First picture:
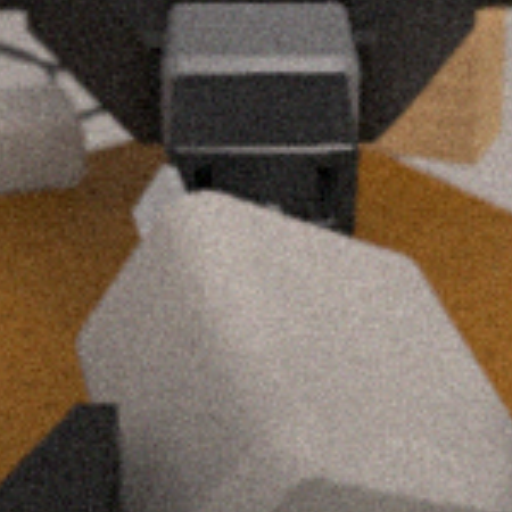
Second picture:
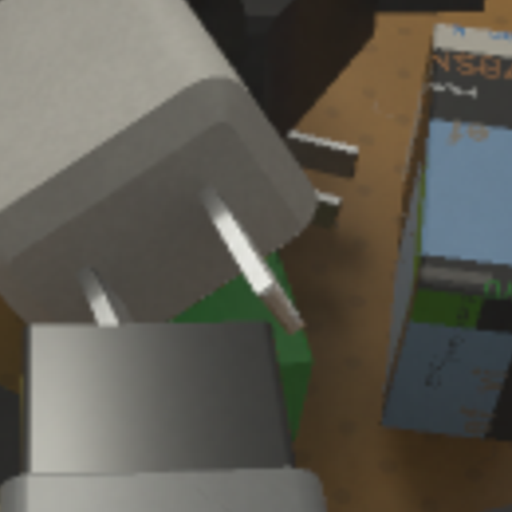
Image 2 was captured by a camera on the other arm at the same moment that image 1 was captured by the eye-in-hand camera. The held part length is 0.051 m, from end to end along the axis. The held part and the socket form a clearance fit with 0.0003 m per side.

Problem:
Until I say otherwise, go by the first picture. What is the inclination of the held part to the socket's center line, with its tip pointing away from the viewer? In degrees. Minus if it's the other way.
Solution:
-2
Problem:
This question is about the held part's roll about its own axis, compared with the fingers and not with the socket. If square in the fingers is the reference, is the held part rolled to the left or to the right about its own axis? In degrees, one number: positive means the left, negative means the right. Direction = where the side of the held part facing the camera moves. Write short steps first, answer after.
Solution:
Across its tip, its midline runs from (190, 230) to (221, 184)
Square in the fingers, that would run from (206, 231) to (206, 182)
So it's rolled about 32° to the right
Final answer: -32
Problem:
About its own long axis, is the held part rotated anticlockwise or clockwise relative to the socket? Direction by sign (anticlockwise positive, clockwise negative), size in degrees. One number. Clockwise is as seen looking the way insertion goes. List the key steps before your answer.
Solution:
Across its tip, its midline runs from (190, 230) to (221, 184)
Matched to the socket, that would run from (206, 231) to (206, 182)
So it's rolled about 31° clockwise
Final answer: -31
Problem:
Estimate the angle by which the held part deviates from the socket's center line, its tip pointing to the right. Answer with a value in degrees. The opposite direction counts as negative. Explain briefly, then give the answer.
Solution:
Tip at (206, 207)
30 mm back along its center line: (289, 399)
If it were straight, that would be at (201, 398)
The difference has a component of 87.7 px to the right
At about 11.83 px/mm, that's 87.7 / 11.83 = 7.4 mm
Its rear end leans asin(7.4 / 30) = 14° that way, so its tip points to the left
Final answer: -14
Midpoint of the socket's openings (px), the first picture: (264, 195)
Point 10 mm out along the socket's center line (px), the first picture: (266, 250)
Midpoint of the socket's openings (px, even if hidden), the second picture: (144, 373)
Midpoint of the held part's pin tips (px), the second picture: (217, 356)
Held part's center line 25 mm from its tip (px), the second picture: (127, 187)
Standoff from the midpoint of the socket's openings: 2.0 mm
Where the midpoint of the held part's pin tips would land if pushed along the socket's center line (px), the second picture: (219, 372)
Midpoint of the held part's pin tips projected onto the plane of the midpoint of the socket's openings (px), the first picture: (206, 197)
